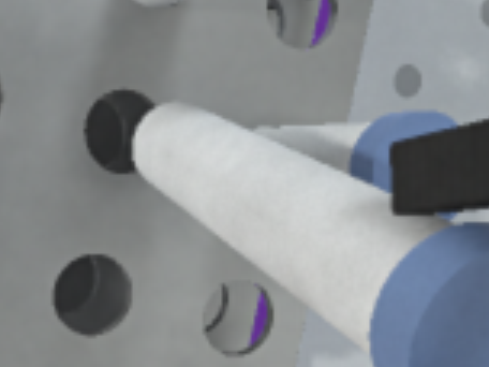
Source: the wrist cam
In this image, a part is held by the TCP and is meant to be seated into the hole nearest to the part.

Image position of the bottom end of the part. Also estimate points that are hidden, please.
(173, 145)
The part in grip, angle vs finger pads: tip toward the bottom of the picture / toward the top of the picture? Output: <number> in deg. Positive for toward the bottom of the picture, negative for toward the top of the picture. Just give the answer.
-20
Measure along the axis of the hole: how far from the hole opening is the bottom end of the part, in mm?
Can't tell exactly from this far: roughly 2 to 29 mm. A closer look would settle it.
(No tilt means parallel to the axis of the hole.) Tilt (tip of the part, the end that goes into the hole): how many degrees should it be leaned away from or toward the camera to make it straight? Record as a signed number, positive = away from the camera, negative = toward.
-3°
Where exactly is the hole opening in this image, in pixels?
(124, 132)
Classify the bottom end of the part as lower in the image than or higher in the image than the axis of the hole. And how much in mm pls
3.7 mm lower
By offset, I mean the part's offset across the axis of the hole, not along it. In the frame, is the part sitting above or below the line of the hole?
Below
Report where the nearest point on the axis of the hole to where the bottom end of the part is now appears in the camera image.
(154, 131)
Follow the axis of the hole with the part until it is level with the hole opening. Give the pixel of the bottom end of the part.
(142, 145)
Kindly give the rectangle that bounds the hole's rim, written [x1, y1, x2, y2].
[84, 89, 164, 174]
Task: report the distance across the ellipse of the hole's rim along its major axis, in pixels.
85
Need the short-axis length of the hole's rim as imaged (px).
79
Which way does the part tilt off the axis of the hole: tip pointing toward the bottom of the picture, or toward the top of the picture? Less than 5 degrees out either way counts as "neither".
up
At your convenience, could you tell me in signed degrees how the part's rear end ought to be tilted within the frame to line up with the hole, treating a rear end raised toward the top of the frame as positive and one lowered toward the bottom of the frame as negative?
+11°
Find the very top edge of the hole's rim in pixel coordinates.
(124, 89)
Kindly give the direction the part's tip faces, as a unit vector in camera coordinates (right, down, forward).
[-0.27, -0.32, 0.91]
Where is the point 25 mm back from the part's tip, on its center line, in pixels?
(207, 166)
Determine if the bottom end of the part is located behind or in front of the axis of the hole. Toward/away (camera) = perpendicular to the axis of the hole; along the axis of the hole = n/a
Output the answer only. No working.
behind
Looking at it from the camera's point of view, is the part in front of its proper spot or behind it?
behind
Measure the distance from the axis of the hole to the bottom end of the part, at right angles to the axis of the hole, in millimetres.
6.4
